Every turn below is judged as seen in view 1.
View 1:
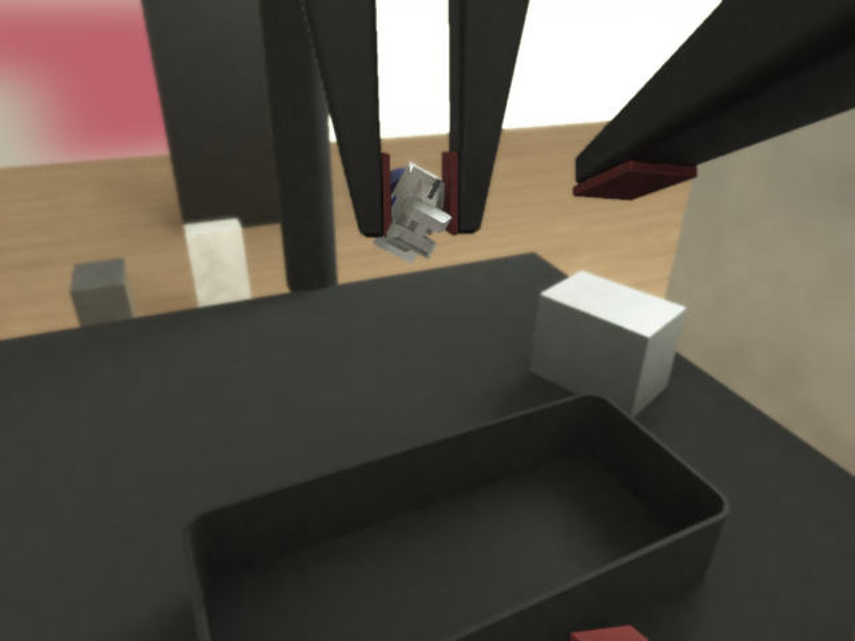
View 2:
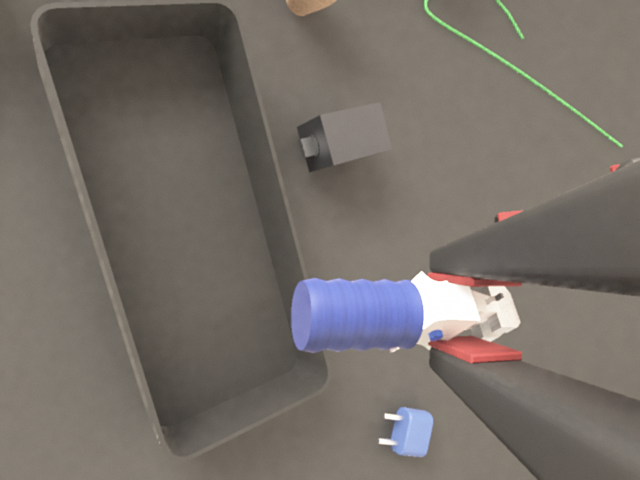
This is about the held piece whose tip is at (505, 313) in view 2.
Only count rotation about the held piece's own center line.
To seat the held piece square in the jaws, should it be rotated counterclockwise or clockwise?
Counterclockwise

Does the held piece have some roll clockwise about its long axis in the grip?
Yes

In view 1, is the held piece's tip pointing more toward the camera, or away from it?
Toward
